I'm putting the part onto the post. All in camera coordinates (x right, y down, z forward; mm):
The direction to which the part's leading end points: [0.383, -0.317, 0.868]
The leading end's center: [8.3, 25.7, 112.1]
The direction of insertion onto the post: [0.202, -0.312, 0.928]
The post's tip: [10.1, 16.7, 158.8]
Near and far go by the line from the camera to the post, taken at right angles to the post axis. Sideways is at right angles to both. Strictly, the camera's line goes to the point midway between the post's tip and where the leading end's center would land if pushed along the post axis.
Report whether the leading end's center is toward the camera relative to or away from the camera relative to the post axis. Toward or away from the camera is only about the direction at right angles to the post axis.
toward
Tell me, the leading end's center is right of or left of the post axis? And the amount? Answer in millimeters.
6 mm right
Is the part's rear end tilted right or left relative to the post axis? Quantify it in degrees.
10 degrees left
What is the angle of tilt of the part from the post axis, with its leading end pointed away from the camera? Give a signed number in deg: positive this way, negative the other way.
-4
